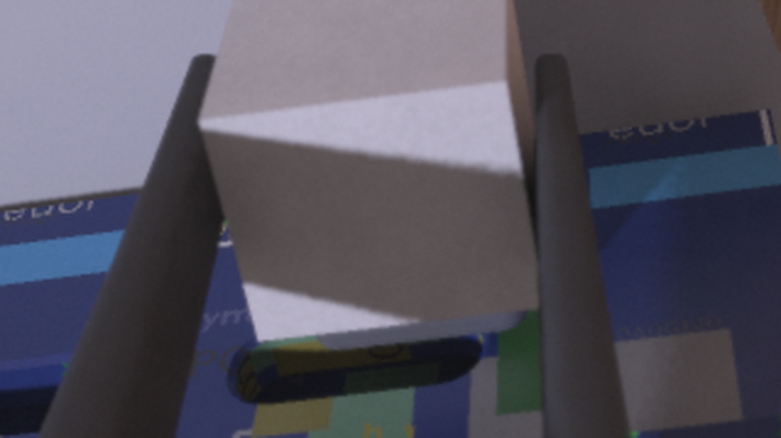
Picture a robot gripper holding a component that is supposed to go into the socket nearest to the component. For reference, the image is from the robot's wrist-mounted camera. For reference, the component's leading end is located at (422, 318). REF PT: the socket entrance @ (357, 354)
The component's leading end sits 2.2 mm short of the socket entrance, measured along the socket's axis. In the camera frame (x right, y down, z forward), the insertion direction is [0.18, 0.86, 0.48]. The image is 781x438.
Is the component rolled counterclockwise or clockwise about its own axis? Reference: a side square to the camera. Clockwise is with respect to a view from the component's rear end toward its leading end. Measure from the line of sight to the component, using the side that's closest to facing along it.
clockwise
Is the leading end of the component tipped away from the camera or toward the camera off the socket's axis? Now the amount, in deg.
toward, 1°
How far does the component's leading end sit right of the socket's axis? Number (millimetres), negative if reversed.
+7.6
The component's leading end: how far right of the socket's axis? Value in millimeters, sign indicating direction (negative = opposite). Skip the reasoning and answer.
+7.6
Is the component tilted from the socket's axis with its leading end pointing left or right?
left
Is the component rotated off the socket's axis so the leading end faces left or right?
left
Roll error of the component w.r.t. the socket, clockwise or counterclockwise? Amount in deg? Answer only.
counterclockwise, 1°
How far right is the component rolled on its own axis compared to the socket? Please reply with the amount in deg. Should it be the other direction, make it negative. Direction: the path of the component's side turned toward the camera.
+1
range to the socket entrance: 19.0 cm
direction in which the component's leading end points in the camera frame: [0.15, 0.88, 0.45]
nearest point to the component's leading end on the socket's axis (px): (352, 338)
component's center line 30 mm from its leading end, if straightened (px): (361, 83)
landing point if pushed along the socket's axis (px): (426, 334)
